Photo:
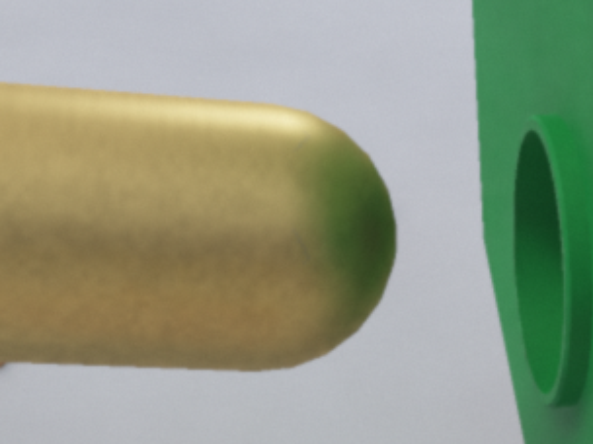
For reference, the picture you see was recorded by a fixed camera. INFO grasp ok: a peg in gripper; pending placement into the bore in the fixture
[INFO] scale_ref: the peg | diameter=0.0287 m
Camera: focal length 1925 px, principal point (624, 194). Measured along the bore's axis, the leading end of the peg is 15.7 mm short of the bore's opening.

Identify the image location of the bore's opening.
(537, 261)

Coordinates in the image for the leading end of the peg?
(392, 244)

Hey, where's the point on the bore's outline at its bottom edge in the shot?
(544, 393)

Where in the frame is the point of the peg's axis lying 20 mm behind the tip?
(205, 234)

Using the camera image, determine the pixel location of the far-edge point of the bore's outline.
(514, 262)

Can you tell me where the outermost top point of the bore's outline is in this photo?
(529, 130)

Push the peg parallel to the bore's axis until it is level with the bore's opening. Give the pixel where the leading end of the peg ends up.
(533, 237)

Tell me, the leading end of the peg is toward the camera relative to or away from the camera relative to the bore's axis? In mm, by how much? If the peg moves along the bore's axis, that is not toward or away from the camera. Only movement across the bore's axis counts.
Away, 1.2 mm

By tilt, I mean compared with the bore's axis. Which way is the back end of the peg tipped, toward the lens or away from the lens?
Toward the lens

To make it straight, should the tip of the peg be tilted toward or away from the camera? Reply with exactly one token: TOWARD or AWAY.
TOWARD

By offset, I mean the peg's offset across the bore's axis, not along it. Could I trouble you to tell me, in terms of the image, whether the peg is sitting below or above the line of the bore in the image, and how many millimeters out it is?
Above, 2.7 mm

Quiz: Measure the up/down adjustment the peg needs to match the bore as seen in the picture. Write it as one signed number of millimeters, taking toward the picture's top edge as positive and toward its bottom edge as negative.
-2.7 mm

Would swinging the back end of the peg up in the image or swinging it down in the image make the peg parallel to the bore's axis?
Down
